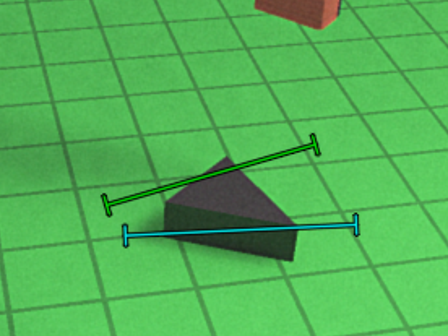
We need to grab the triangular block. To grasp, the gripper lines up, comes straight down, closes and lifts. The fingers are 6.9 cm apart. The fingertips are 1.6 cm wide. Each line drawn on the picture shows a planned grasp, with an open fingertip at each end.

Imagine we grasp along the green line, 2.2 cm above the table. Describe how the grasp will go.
A finger catches its edge, and pushes it aside.
